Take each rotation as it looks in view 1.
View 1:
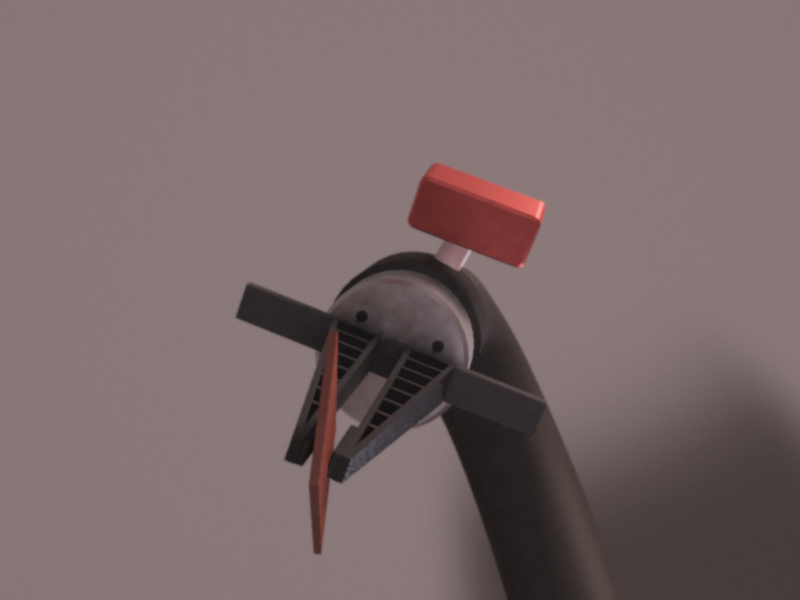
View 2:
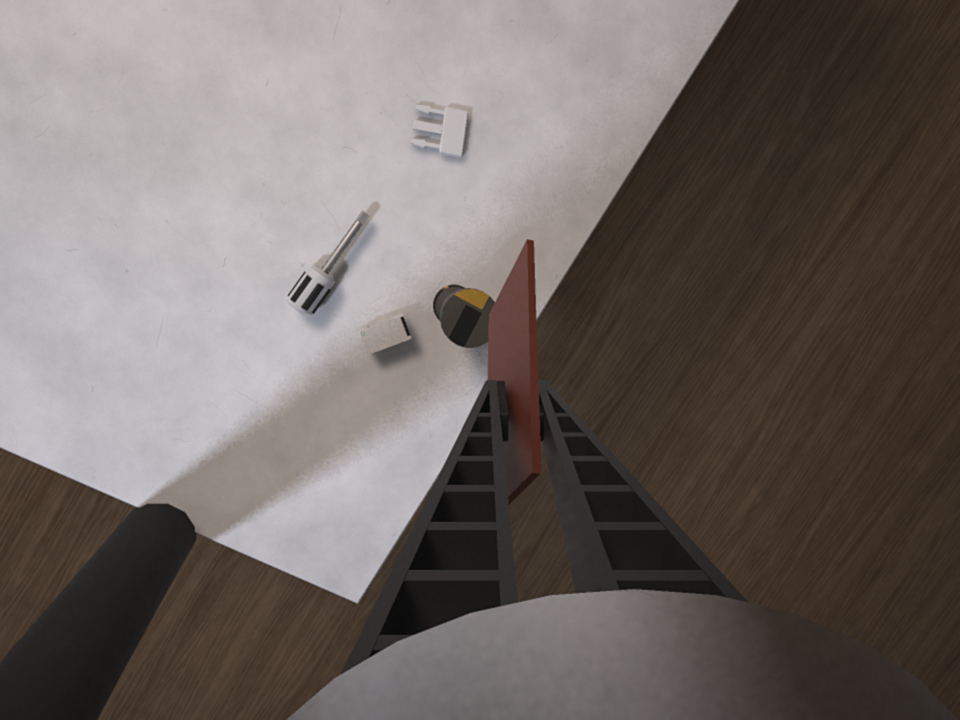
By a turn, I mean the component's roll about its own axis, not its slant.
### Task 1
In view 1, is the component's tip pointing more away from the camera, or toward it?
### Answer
toward
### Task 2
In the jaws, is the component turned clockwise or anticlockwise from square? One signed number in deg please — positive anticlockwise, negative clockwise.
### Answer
+16.7
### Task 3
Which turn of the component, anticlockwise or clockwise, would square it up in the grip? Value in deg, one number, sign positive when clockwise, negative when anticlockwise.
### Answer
+16.7
